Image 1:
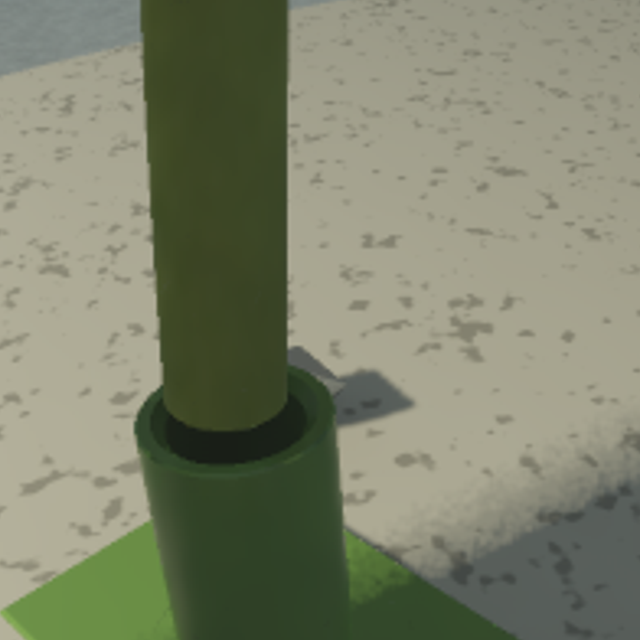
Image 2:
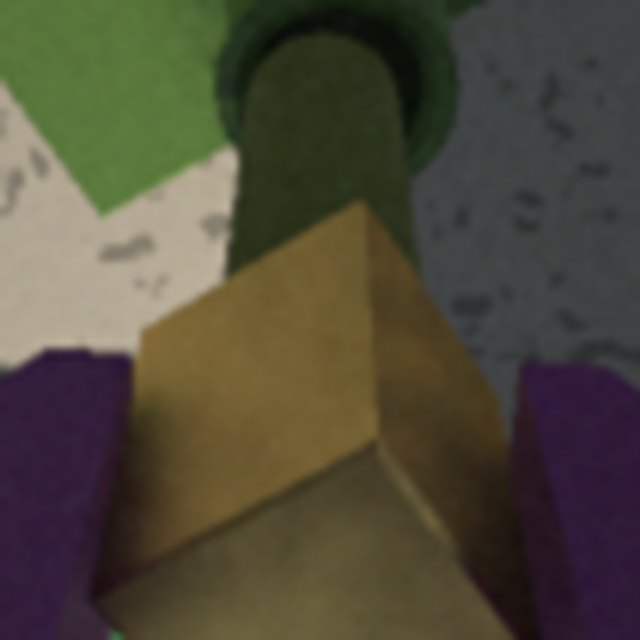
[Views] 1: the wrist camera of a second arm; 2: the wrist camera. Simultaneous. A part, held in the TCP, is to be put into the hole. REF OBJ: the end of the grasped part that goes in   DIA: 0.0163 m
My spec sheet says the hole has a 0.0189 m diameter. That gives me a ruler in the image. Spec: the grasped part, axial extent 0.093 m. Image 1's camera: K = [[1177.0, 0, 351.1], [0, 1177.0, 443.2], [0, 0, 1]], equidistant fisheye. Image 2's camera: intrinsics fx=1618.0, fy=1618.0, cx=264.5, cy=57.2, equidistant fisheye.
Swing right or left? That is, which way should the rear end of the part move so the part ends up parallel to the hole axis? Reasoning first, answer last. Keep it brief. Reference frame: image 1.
Tip at [226, 402]
50 mm back along its center line: [214, 30]
If it were straight, that would be at [179, 32]
The difference has a component of 35.8 px right
At about 9.05 px/mm, that's 35.8 / 9.05 = 4.0 mm
Its rear end leans asin(4.0 / 50) = 5° that way, so its tip points left
So: Left
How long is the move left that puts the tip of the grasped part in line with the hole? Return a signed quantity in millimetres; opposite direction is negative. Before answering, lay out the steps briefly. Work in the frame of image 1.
Tip at [226, 402], hole at [233, 412]
Gap along the axis ≈ 0.7 mm
Pushed straight in, it lands at [226, 407]
Its miss has a component of 6.4 px left
Scale that way ≈ 7.63 px/mm
Offset = 6.4 / 7.63 = 0.8 mm
So: -0.8
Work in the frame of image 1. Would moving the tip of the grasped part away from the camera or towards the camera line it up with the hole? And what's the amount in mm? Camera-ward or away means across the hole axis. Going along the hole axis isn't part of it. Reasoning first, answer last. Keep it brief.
Image 1: tip at [226, 402], hole at [233, 412]
Image 2: tip at [322, 103], hole at [336, 94]
Let g be the gap along the axis, d the offset away from image 1's camera, and s the offset to the right in image 1
s ≈ -0.8 mm
In image 1 it looks 1.4 mm out along the axis: 0.82 g + 0.57 d = 1.4
In image 2 it looks -1.5 mm across the axis (right is positive): -1.0 d + 0.06 s = -1.5
Solving: g = 0.7 mm, d = 1.5 mm
So: 1.5 mm towards
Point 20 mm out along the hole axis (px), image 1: [216, 278]
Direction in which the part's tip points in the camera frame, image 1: [-0.03, 0.81, 0.59]
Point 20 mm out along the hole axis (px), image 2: [336, 175]
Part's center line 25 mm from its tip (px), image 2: [322, 189]
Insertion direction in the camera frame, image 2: [0.04, -0.37, 0.93]
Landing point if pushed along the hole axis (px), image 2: [322, 100]
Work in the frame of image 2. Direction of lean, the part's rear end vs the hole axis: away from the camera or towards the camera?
Towards
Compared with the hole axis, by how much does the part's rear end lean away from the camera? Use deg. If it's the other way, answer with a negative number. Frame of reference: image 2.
-5
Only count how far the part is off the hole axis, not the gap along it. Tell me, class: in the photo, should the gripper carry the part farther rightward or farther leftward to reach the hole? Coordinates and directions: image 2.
It should carry it farther rightward.
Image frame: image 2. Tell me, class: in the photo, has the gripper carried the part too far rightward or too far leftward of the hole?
It has carried it too far leftward.
